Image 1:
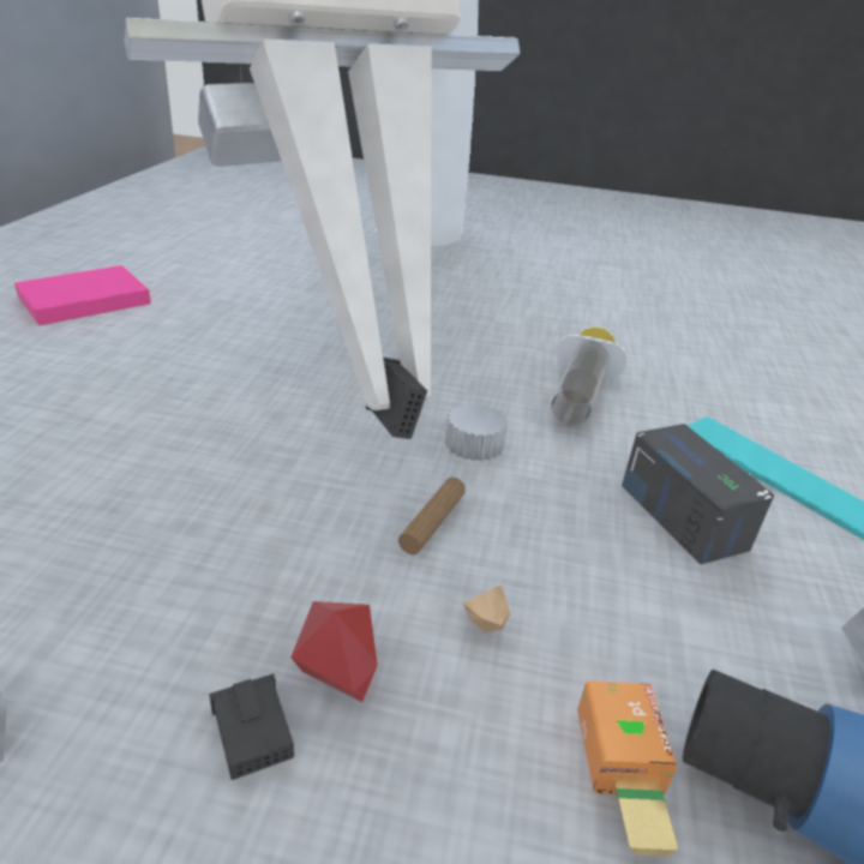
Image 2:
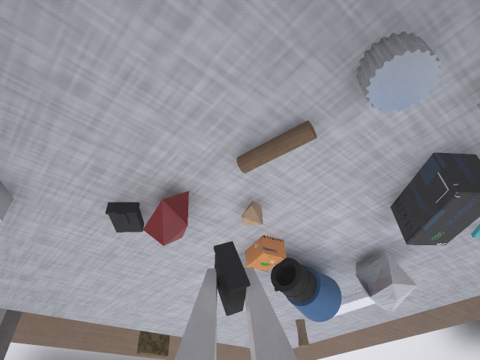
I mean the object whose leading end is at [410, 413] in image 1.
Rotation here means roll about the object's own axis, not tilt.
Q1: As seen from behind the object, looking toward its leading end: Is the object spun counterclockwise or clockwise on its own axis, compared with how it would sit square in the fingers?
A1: Counterclockwise
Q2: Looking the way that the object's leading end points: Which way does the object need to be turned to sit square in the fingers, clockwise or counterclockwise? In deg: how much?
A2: 17° clockwise
